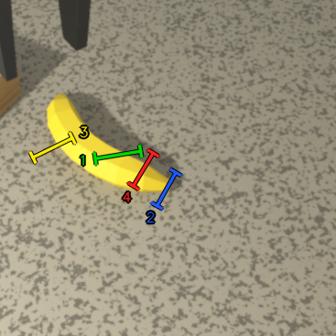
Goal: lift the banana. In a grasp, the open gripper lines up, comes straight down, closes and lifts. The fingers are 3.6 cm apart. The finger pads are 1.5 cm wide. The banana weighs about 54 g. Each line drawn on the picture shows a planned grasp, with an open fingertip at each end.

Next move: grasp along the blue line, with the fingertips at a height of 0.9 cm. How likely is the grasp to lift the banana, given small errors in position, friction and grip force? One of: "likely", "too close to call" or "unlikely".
unlikely
